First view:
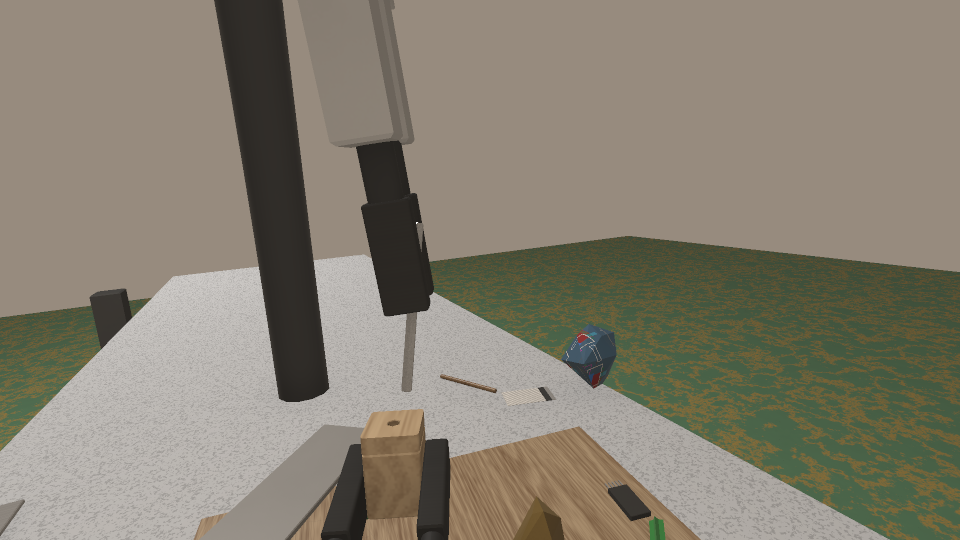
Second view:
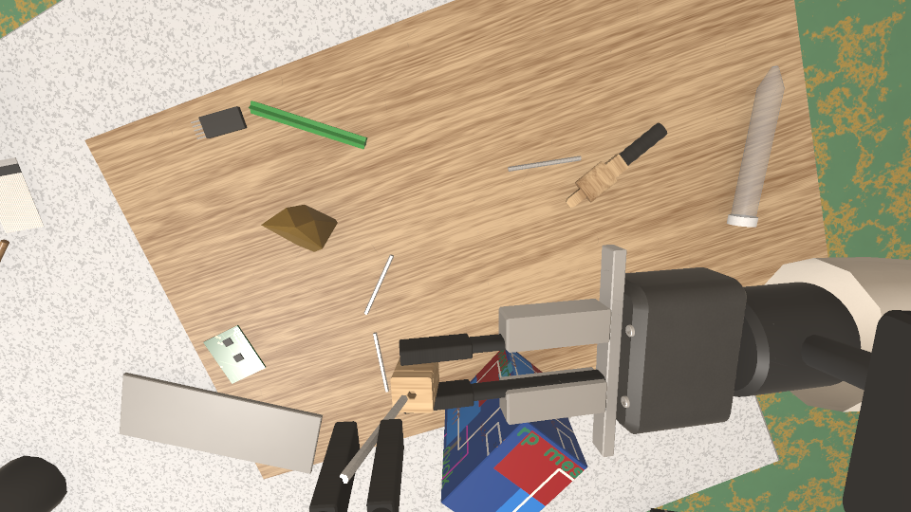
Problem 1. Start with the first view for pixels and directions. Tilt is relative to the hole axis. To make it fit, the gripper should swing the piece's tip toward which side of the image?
Right

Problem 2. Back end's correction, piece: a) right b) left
b

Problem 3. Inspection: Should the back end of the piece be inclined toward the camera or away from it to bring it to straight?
The back end should be inclined 7° toward the camera.

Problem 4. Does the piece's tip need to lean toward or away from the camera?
It needs to lean away from the camera.

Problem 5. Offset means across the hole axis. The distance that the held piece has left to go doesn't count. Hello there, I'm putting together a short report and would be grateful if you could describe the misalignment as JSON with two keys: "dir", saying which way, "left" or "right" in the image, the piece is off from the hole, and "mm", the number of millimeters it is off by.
{"dir": "right", "mm": 4}
